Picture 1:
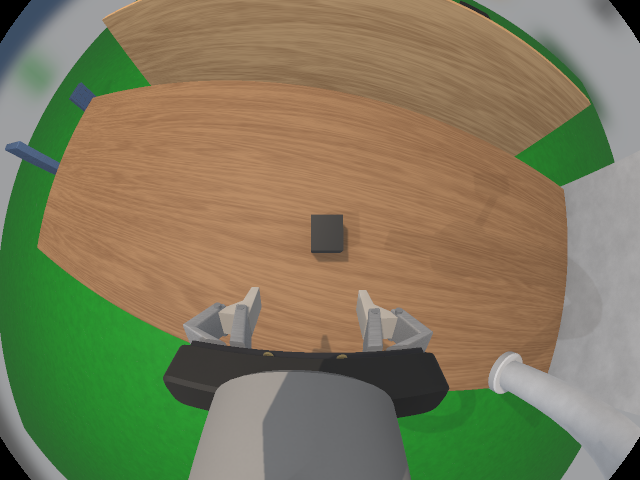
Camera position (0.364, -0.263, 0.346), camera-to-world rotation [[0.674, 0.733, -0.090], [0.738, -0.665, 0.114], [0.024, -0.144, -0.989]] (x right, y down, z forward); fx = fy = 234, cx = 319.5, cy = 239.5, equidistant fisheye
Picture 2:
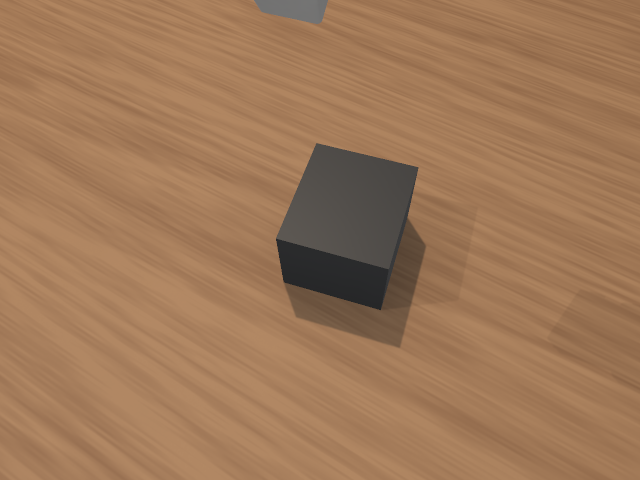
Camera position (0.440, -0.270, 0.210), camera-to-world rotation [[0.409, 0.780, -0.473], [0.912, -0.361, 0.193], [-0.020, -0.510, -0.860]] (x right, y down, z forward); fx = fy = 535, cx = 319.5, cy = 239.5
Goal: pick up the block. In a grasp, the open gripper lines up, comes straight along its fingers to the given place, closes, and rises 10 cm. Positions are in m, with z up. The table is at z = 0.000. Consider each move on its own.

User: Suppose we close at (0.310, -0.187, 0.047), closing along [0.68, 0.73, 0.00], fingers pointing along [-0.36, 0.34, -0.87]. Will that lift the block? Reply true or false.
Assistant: false

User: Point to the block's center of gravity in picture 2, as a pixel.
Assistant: (348, 226)

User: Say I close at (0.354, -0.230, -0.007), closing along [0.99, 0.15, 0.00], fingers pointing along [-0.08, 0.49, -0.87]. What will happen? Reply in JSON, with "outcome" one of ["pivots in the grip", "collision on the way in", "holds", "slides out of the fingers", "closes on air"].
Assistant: {"outcome": "collision on the way in"}

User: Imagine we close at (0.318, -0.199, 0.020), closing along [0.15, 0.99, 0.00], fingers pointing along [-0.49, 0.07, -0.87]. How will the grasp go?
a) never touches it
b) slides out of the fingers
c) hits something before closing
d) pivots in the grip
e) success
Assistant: c

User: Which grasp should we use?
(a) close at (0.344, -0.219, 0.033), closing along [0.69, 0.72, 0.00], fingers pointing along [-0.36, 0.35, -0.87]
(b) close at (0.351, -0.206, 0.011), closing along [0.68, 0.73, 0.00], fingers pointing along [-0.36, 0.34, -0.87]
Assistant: (a)
